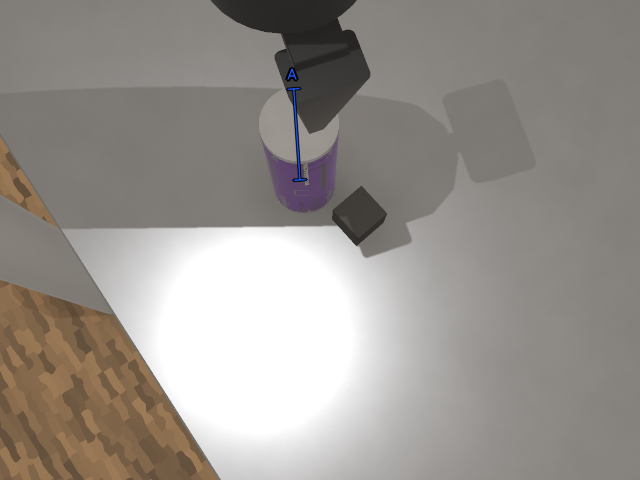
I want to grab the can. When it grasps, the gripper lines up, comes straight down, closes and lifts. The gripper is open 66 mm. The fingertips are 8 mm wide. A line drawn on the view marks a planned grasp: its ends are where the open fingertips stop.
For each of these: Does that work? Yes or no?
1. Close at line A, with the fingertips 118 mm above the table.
Yes
